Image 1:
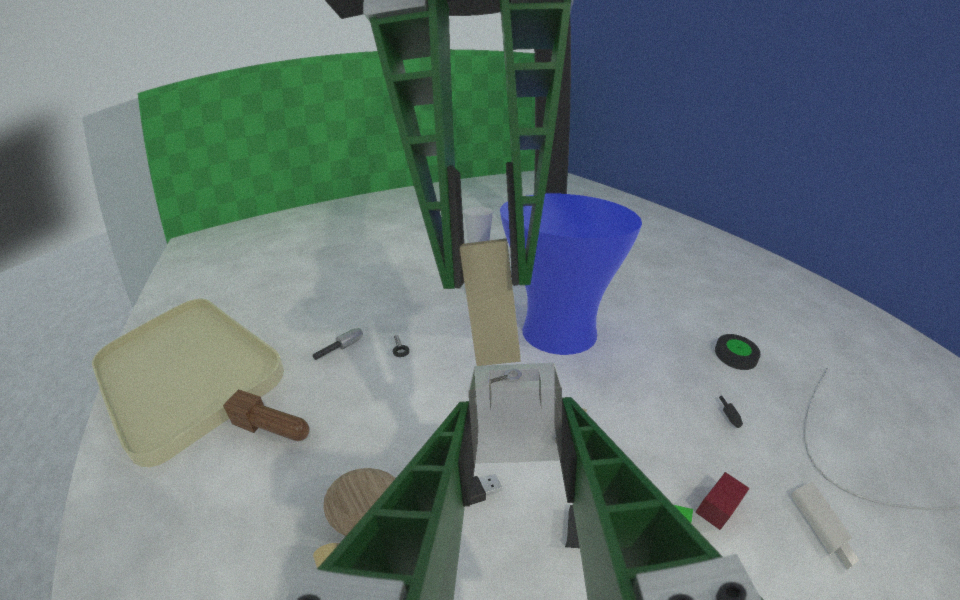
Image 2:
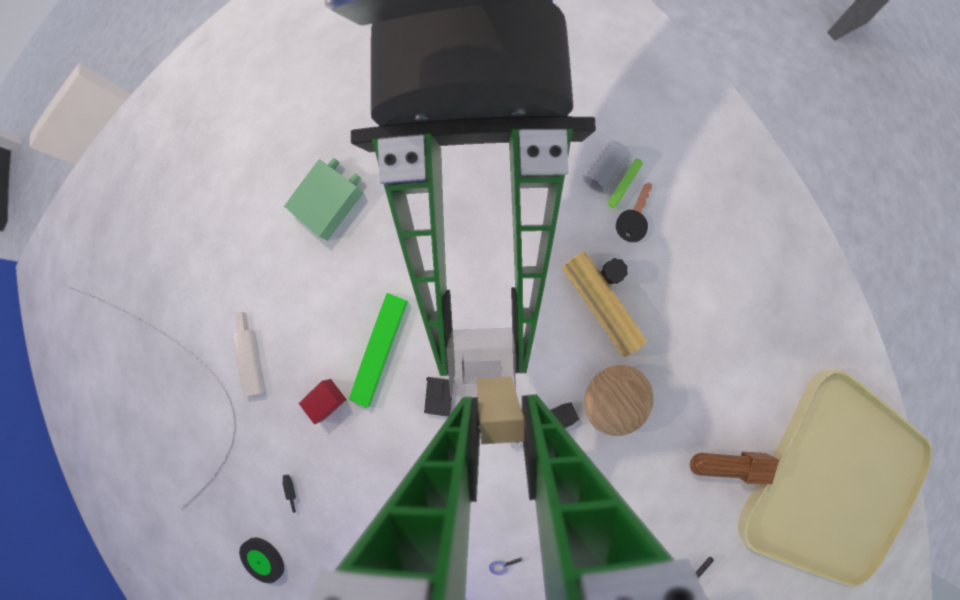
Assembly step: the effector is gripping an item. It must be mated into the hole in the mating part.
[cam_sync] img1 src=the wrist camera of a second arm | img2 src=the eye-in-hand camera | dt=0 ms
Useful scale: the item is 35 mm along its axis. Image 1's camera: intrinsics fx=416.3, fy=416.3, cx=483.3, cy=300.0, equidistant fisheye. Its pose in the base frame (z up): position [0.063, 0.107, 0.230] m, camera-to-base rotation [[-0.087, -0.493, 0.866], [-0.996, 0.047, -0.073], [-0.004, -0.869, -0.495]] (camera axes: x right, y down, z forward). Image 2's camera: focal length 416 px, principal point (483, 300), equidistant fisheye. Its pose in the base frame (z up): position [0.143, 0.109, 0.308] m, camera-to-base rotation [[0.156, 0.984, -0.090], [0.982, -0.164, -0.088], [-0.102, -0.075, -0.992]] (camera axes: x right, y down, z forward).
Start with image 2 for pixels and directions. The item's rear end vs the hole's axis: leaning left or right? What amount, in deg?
right, 3.7 degrees
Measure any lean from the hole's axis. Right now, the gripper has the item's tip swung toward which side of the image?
Left
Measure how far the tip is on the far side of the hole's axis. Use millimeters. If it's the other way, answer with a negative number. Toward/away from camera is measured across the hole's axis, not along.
+4
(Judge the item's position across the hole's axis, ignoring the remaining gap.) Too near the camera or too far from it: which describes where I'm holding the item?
Too far from it.
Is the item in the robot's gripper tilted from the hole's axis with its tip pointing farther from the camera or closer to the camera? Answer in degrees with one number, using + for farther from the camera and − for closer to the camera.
+3.3
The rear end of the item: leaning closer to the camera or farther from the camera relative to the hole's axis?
closer
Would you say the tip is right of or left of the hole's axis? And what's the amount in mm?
right, 5 mm
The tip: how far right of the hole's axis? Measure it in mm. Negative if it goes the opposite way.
+5
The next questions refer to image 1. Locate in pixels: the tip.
(498, 359)
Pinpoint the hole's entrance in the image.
(514, 375)
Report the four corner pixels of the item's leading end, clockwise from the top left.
(478, 356), (520, 352), (520, 361), (476, 366)
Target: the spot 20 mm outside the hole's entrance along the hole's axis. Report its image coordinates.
(511, 308)
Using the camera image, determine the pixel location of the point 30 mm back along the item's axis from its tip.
(486, 260)
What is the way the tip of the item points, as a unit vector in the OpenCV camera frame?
[0.13, 0.96, 0.23]
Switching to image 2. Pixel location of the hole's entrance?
(481, 373)
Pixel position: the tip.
(494, 386)
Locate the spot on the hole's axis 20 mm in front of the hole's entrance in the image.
(480, 397)
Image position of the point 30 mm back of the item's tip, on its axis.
(501, 424)
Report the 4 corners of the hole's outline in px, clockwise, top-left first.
(461, 362), (501, 361), (501, 383), (463, 384)
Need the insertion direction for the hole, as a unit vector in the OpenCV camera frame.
[0.02, -0.25, 0.97]
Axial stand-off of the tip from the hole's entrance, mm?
4 mm
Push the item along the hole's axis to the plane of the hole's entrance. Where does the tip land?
(494, 382)
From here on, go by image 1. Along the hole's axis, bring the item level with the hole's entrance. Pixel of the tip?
(499, 371)
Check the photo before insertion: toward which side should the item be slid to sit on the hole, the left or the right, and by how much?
The right, 4 mm
